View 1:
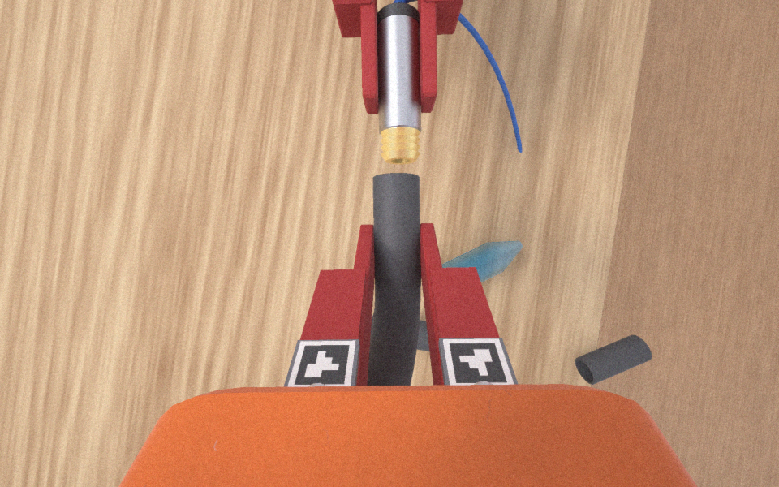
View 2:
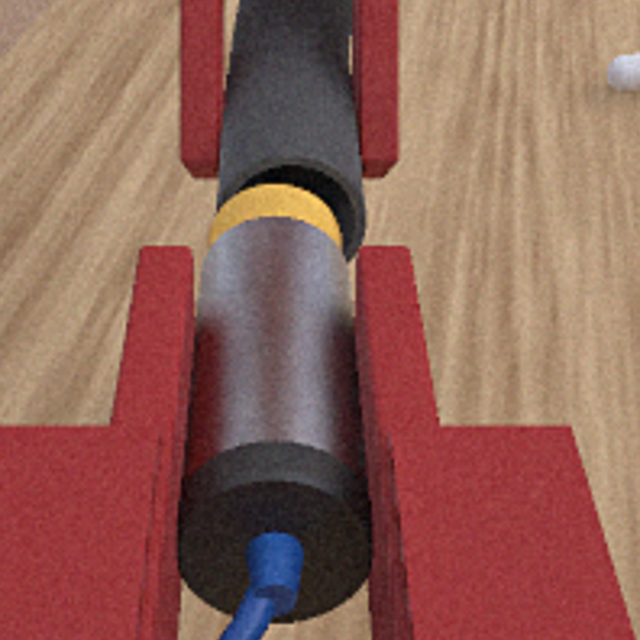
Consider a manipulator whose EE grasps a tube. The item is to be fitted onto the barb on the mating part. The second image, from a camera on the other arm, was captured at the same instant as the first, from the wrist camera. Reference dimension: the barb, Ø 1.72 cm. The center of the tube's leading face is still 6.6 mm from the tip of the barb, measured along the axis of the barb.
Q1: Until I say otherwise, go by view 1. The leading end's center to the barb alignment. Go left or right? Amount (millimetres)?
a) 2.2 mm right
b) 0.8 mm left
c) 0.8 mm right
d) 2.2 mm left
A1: a

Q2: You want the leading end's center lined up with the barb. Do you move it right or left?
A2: right

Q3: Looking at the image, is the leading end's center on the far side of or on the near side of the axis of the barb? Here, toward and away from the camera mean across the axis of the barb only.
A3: far side

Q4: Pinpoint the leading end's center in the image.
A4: (395, 177)

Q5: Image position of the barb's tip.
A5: (400, 161)

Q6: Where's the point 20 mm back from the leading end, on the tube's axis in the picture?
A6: (396, 222)

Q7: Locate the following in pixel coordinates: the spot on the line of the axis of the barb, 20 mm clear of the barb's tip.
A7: (401, 206)

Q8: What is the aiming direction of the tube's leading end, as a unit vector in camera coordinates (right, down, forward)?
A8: [-0.02, -1.00, -0.01]

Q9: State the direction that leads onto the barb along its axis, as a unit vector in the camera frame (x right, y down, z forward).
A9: [-0.02, -1.00, -0.01]

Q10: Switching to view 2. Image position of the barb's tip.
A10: (274, 233)

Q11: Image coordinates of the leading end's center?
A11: (291, 223)

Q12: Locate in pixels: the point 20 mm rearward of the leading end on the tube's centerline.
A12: (289, 160)

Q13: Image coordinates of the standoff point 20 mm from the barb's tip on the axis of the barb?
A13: (274, 167)

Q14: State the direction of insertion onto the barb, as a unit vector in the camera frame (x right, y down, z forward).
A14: [0.00, 0.54, -0.84]

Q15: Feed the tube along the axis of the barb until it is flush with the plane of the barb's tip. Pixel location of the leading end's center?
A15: (291, 247)

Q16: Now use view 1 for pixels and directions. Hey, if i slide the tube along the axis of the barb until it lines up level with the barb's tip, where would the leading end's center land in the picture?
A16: (395, 162)

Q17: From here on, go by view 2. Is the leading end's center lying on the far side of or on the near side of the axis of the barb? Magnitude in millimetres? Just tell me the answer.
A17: 2.1 mm to the far side

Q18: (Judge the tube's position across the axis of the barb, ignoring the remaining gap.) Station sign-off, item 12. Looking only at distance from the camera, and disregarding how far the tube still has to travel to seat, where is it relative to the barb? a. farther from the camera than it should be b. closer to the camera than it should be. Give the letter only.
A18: a
